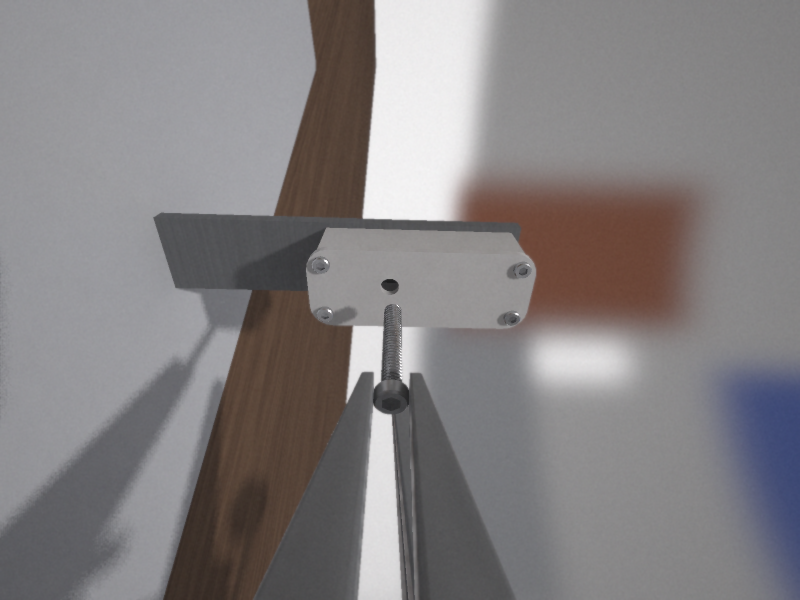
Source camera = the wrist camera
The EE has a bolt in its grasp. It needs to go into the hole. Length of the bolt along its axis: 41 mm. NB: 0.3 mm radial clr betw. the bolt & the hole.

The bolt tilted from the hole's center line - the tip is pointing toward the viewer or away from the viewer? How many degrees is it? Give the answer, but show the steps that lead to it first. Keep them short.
If it were straight, the bolt would be seen about 33° from end-on
It's seen about 36° from end-on
Its back end leans 36 - 33 = 3° away from the viewer, so its tip points toward the viewer
Final answer: 3° toward

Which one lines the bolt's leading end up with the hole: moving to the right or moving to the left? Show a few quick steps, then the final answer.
Tip at (392, 310), hole at (389, 286)
Gap along the axis ≈ 10.9 mm
Pushed straight in, it lands at (393, 294)
Its miss has a component of 3.7 px to the right
Scale that way ≈ 2.77 px/mm
Offset = 3.7 / 2.77 = 1.3 mm
Final answer: Left

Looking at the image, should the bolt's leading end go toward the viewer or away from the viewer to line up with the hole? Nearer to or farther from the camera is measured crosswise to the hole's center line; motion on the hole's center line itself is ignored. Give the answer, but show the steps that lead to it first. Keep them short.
Tip at (392, 310), hole at (389, 286)
Gap along the axis ≈ 10.9 mm
Pushed straight in, it lands at (393, 294)
Its miss has a component of 7.0 px away from the viewer
Scale that way ≈ 2.4 px/mm
Offset = 7.0 / 2.4 = 2.9 mm
Final answer: Toward
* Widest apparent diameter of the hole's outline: 19 px
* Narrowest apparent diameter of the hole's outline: 16 px
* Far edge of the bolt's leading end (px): (392, 317)
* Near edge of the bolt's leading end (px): (393, 303)
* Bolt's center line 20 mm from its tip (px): (392, 349)
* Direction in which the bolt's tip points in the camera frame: [-0.01, -0.57, 0.82]
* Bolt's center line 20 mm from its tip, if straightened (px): (392, 347)
